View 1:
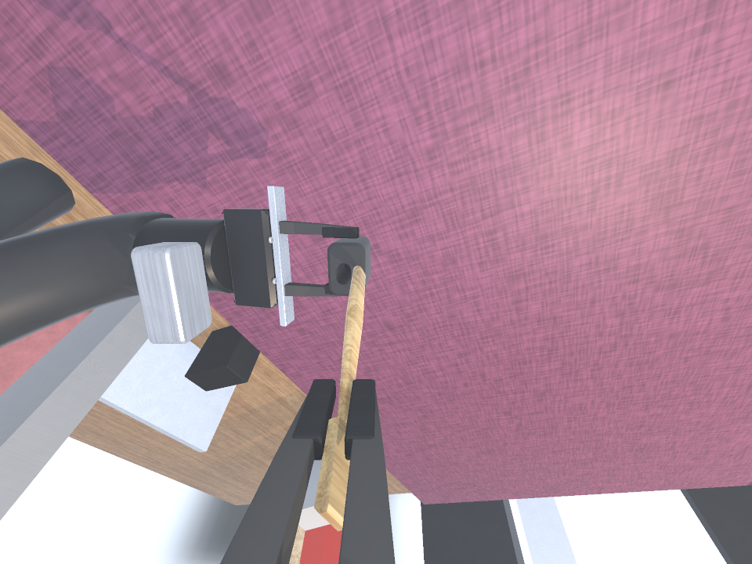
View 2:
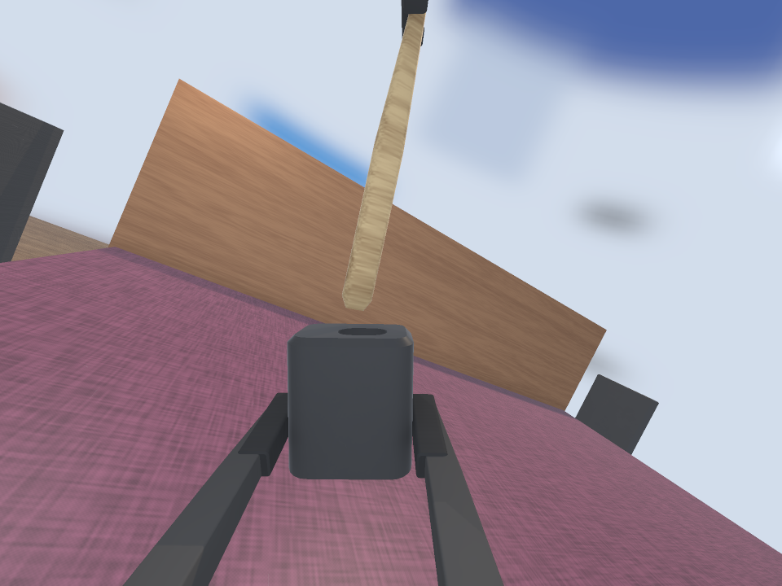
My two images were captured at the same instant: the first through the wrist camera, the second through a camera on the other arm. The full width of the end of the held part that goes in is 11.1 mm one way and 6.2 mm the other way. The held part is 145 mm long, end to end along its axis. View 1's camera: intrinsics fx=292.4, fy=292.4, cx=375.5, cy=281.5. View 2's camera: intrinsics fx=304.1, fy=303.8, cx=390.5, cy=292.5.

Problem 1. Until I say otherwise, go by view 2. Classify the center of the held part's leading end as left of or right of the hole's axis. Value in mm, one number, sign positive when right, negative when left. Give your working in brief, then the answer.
Leading end at [354, 309], hole at [362, 331]
Gap along the axis ≈ 5.5 mm
Pushed straight in, it lands at [354, 324]
Its miss has a component of 8.1 px left
Scale that way ≈ 2.96 px/mm
Offset = 8.1 / 2.96 = 2.7 mm
=> -2.7
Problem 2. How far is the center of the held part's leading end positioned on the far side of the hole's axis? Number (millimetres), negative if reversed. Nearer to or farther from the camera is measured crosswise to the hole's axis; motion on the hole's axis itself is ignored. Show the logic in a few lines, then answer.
View 2: leading end at [354, 309], hole at [362, 331]
View 1: leading end at [359, 270], hole at [343, 274]
Let g be the gap along the axis, d the offset away from view 2's camera, and s the offset to the right in view 2
s ≈ -2.8 mm
In view 2 it looks 8.0 mm out along the axis: 0.98 g + 0.2 d = 8.0
In view 1 it looks -8.7 mm out along the axis: 0.3 g - 0.66 d + 0.69 s = -8.7
Solving: g = 5.6 mm, d = 12.8 mm
=> 12.8
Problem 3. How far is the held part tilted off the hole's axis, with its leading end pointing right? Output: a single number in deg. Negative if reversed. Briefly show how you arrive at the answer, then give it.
Leading end at [354, 309]
50 mm back along its center line: [383, 173]
If it were straight, that would be at [354, 165]
The difference has a component of 29.1 px right
At about 2.84 px/mm, that's 29.1 / 2.84 = 10.2 mm
Its back end leans asin(10.2 / 50) = 12° that way, so its leading end points left
=> -12
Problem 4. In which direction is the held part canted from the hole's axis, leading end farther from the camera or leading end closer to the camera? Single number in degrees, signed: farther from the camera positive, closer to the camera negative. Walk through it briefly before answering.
If it were straight, the held part would be seen about 82° from end-on
It's seen about 86° from end-on
Its back end leans 86 - 82 = 4° farther from the camera, so its leading end points closer to the camera
=> -4
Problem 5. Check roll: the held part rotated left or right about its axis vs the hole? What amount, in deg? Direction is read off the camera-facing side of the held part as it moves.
Right, 26°
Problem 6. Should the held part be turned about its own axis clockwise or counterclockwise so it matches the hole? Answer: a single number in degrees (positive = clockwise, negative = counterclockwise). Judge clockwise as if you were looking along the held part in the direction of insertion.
26
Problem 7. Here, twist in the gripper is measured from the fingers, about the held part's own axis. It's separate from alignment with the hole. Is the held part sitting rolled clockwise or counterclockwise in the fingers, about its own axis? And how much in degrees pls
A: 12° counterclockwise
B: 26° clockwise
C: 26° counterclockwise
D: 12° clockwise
C
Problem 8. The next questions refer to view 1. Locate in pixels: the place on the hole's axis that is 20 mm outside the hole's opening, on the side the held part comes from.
[337, 281]
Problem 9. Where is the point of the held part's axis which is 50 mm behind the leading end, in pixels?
[355, 309]
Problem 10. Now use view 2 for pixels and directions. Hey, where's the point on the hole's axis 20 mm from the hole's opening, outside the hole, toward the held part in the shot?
[362, 268]
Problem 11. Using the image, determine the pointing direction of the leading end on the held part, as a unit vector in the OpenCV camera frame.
[-0.21, 0.98, 0.00]
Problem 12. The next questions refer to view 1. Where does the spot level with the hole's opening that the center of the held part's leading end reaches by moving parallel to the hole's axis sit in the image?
[360, 268]
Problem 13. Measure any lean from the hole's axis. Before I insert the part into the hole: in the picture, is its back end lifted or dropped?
Dropped
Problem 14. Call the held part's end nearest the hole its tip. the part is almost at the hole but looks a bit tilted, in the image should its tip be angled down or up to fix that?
its tip should be angled down.
